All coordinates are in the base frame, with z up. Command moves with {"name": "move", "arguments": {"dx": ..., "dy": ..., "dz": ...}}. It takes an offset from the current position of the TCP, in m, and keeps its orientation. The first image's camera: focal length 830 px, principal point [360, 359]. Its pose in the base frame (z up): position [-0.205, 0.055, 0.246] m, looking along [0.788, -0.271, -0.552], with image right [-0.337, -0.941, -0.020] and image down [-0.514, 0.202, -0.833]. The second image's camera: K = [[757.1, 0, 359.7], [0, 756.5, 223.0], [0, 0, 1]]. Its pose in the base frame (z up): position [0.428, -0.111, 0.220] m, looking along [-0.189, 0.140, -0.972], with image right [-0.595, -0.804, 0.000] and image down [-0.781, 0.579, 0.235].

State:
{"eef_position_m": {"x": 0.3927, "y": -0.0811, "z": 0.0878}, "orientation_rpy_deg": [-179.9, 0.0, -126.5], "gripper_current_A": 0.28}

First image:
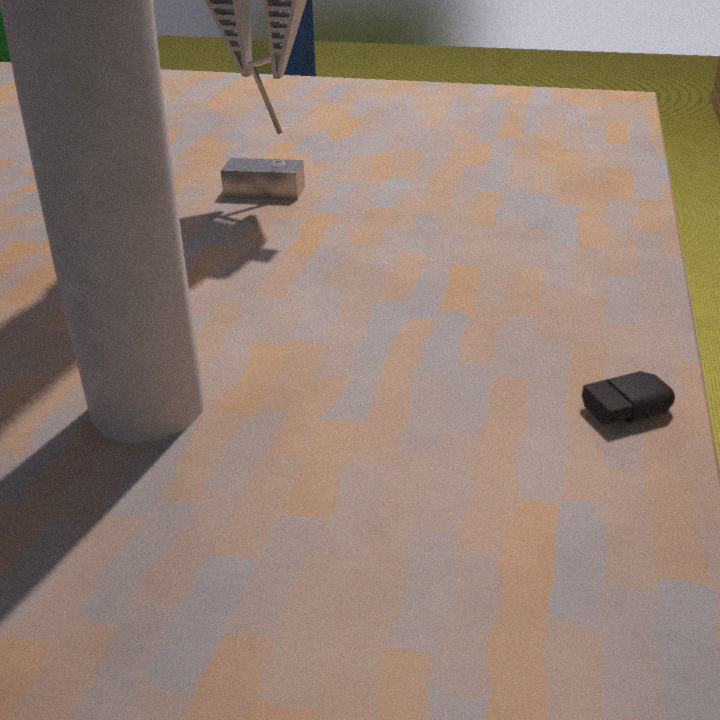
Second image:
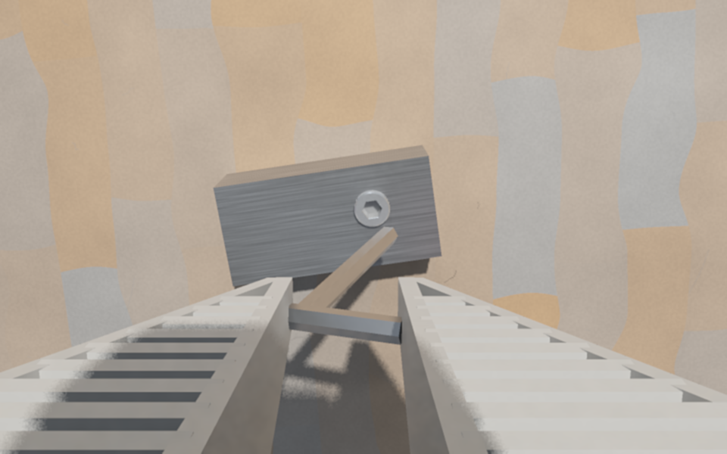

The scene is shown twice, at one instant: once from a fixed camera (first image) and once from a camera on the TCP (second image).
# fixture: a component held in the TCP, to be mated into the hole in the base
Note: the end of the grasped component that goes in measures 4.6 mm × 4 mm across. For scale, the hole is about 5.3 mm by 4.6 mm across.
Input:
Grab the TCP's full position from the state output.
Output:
{"x": 0.3927, "y": -0.0811, "z": 0.0878}

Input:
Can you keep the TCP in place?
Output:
{"name": "move", "arguments": {"dx": 0.0000, "dy": 0.0000, "dz": 0.0000}}
